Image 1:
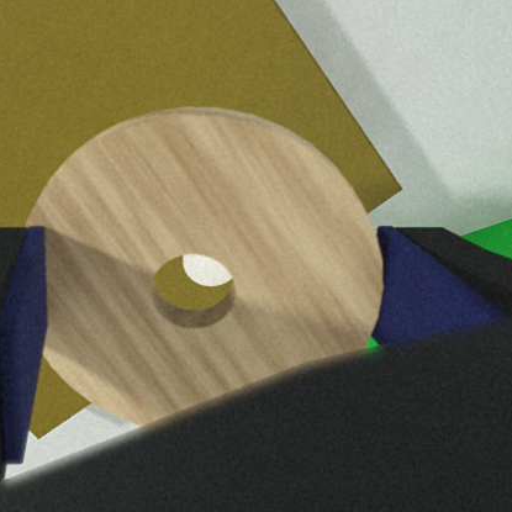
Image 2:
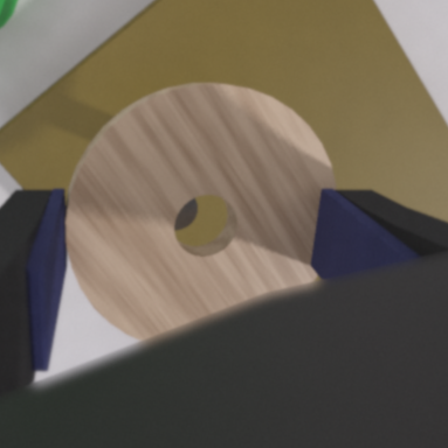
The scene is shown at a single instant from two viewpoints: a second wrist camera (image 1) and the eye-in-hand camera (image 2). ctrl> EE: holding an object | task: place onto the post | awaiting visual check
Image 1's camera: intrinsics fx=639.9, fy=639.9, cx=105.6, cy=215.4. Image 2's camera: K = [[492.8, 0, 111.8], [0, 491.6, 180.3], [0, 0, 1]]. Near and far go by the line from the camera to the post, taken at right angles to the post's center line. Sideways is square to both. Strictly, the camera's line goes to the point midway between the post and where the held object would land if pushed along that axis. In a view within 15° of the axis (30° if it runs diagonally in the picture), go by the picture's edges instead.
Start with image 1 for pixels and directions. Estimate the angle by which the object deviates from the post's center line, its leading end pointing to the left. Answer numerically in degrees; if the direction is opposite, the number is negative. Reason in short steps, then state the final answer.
Leading end at (193,275)
10 mm back along its center line: (192,315)
If it were straight, that would be at (204,310)
The difference has a component of 13.0 px to the left
At about 8.63 px/mm, that's 13.0 / 8.63 = 1.5 mm
Its back end leans asin(1.5 / 10) = 9° that way, so its leading end points to the right
So: -9
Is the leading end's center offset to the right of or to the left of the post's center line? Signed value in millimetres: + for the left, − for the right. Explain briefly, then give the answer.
Leading end at (193,275), post at (212,259)
Gap along the axis ≈ 4.5 mm
Pushed straight on, it lands at (188,262)
Its miss has a component of 23.2 px to the left
Scale that way ≈ 7.33 px/mm
Offset = 23.2 / 7.33 = 3.2 mm
So: 3.2
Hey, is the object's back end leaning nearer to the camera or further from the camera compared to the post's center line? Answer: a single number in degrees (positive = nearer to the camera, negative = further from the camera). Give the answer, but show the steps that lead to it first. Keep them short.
Leading end at (193,275)
10 mm back along its center line: (192,315)
If it were straight, that would be at (204,310)
The difference has a component of 1.6 px further from the camera
At about 7.72 px/mm, that's 1.6 / 7.72 = 0.2 mm
Its back end leans asin(0.2 / 10) = 1° that way, so its leading end points nearer to the camera
So: -1
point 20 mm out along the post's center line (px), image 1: (241,330)
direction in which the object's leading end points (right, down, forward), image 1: [0.13, -0.38, 0.91]
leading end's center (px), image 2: (197,217)
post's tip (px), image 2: (175,209)
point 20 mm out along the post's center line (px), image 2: (192,262)
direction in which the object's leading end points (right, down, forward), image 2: [-0.13, -0.24, 0.96]
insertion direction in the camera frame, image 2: [0.00, -0.32, 0.95]
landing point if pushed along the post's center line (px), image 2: (193,207)
